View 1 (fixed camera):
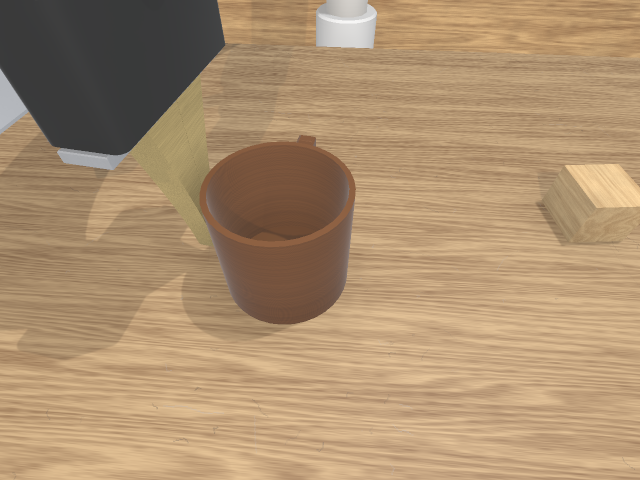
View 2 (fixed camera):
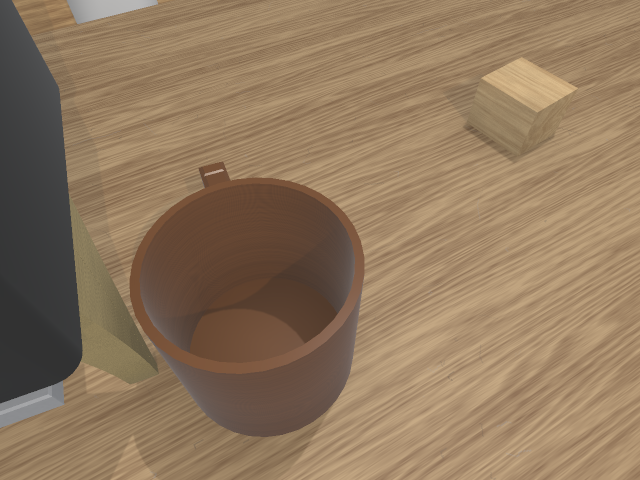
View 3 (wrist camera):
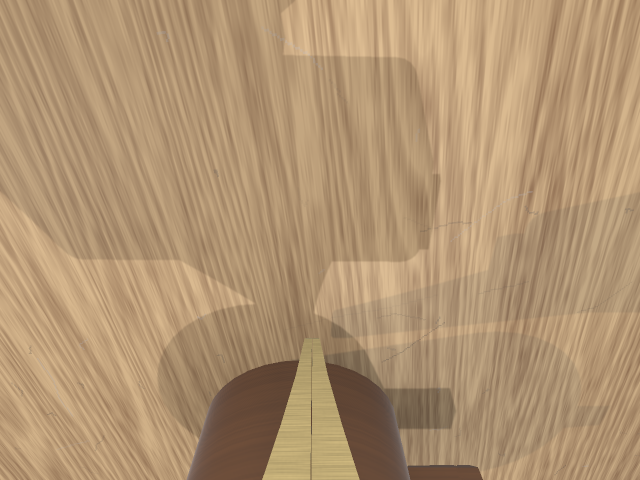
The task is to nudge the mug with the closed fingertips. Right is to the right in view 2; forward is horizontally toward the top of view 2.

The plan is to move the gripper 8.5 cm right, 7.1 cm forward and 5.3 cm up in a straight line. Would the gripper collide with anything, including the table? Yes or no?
Yes
